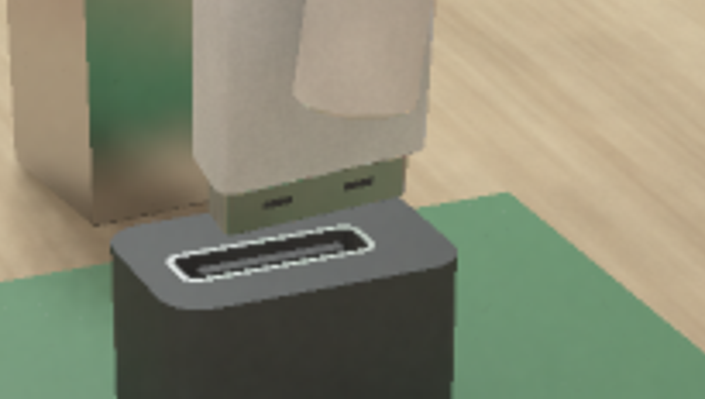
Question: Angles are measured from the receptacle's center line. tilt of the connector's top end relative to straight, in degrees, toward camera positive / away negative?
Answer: +13°
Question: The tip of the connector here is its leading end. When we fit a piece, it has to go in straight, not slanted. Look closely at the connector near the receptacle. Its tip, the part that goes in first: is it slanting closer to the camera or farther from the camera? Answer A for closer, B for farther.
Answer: B
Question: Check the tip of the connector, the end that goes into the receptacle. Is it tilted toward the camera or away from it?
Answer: Away from it
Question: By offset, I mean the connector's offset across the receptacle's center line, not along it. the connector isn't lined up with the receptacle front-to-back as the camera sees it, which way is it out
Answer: forward, toward the camera
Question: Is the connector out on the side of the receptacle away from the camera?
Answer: No
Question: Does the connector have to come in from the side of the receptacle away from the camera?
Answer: No
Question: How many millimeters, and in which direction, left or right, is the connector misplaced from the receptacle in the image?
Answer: 5.5 mm, right
